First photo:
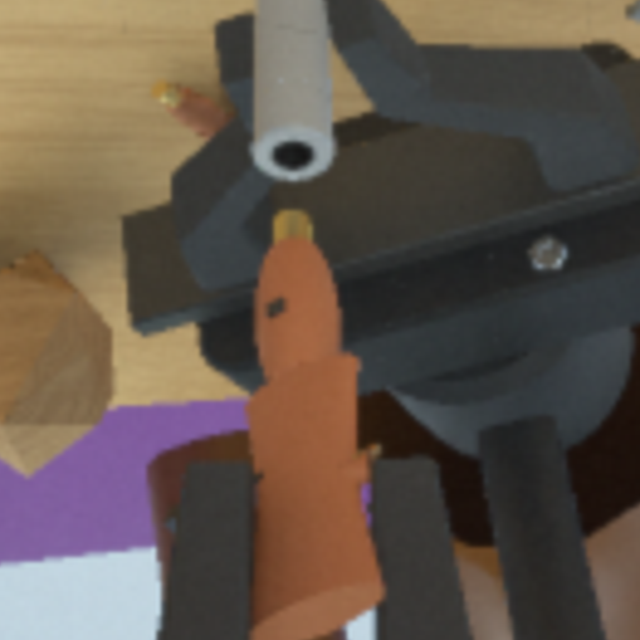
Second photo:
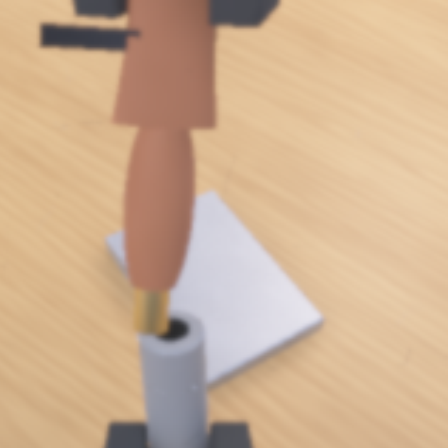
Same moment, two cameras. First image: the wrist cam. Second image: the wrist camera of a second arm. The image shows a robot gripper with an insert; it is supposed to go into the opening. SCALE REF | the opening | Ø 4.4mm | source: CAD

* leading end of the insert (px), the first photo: (292, 224)
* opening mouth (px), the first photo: (293, 155)
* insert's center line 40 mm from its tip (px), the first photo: (309, 530)
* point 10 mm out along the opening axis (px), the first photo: (294, 231)
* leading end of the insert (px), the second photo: (150, 328)
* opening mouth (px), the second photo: (171, 329)
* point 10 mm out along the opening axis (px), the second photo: (167, 264)
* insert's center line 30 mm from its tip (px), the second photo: (169, 68)
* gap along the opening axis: 5 mm
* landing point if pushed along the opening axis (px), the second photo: (152, 358)
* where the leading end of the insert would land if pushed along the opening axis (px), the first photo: (291, 190)
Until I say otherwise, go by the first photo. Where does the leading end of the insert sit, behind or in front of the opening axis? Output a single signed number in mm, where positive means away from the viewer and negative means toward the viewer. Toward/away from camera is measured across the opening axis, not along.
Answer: 6
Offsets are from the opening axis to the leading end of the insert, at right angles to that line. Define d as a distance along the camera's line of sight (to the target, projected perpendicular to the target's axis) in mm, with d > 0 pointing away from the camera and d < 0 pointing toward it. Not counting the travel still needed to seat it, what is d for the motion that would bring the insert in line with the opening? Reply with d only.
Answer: -6
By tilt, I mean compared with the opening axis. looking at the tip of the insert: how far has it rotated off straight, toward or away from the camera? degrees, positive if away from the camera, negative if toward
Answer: +15°
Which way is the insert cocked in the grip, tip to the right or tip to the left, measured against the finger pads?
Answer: left
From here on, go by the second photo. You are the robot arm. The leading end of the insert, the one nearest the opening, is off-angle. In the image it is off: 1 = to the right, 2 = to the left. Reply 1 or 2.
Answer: 2
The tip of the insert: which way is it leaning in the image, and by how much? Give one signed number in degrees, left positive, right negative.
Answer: 8°
